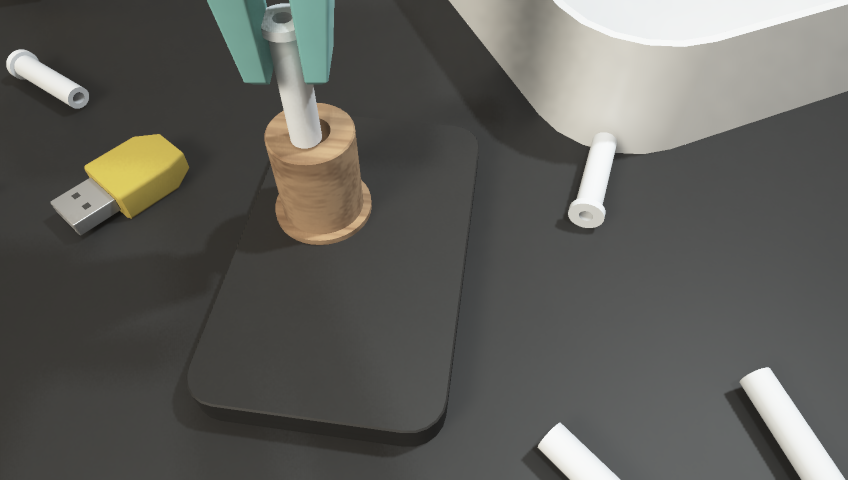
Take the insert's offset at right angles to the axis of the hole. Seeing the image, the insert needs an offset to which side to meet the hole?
The right
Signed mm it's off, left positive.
1 mm
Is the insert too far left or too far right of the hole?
left
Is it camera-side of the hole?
Yes.
